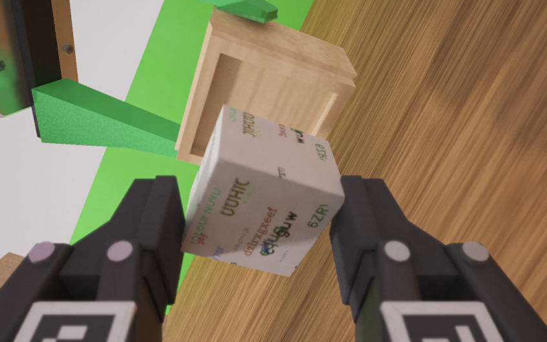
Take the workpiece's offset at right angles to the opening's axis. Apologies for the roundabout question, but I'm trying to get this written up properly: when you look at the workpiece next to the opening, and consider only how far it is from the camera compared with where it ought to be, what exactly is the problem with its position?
It's too far from the camera

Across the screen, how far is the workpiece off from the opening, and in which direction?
1 mm to the left

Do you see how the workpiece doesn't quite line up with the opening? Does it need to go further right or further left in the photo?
It needs to go further right.

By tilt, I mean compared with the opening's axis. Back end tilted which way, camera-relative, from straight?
Toward the camera.

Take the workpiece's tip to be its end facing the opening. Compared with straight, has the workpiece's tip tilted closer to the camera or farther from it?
Farther from the camera.

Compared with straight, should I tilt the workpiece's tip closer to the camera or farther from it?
Closer to the camera.

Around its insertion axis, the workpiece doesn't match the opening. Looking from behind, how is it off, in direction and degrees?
Clockwise by 2°

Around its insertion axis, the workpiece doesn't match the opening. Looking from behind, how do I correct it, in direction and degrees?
Counter-clockwise by 2°

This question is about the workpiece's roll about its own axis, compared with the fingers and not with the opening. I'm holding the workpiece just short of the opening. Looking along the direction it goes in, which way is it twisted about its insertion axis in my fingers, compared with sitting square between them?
Clockwise

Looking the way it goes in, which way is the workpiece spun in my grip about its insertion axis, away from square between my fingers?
Clockwise

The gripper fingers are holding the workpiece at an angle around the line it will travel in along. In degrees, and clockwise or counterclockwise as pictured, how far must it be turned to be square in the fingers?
22 degrees, counterclockwise
